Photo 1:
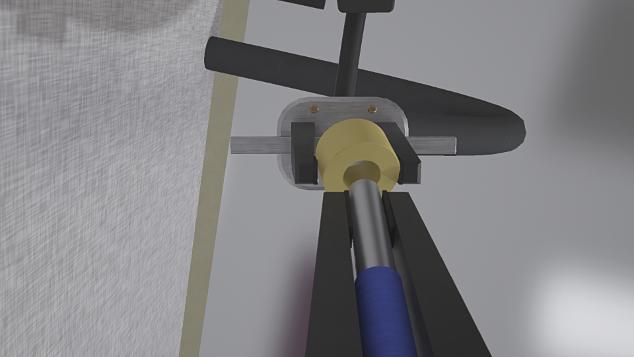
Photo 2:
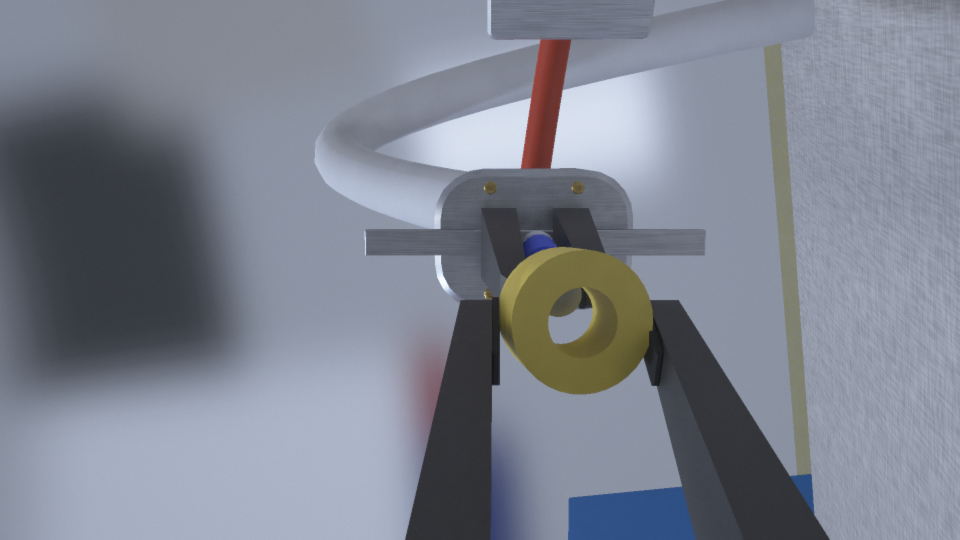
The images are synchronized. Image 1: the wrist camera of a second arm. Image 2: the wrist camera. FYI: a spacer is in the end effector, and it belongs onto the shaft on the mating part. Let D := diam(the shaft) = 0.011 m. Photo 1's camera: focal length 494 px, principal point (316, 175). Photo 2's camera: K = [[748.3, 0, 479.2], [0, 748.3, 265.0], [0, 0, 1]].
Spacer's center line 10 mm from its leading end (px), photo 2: (573, 317)
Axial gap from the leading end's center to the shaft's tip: 13.4 mm
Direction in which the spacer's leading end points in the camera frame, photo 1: [0.15, 0.57, -0.81]
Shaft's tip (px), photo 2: (558, 294)
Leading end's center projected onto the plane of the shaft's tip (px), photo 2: (556, 300)
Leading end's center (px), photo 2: (561, 312)
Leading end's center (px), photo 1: (361, 176)
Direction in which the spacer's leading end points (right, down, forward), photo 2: [-0.13, -0.06, 0.99]
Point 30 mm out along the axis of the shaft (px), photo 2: (571, 321)
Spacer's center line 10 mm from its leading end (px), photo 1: (356, 161)
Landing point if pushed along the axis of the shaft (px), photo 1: (365, 196)
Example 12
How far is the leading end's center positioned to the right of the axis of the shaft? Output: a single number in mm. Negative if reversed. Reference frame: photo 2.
-0.5
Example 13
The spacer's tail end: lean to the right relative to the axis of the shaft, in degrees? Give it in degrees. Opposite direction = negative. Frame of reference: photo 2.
9
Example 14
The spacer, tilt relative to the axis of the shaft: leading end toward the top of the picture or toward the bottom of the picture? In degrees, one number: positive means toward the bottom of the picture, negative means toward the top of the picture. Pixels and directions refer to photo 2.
5
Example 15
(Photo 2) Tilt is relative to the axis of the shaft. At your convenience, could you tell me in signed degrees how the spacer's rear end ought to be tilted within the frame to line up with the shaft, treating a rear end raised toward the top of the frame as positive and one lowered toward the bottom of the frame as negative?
-5°
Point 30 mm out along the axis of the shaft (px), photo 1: (357, 152)
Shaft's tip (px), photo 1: (363, 192)
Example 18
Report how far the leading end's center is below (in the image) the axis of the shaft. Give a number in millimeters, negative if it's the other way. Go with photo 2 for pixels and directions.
1.5
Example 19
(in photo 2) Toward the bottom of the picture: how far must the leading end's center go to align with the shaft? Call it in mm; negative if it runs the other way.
-1.5
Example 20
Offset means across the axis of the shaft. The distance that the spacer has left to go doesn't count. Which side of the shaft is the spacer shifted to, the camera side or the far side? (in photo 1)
The far side, 1.5 mm.
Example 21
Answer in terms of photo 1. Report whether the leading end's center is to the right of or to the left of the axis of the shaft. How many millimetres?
0.2 mm right
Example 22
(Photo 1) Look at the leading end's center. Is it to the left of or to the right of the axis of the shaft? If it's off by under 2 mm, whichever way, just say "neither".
neither
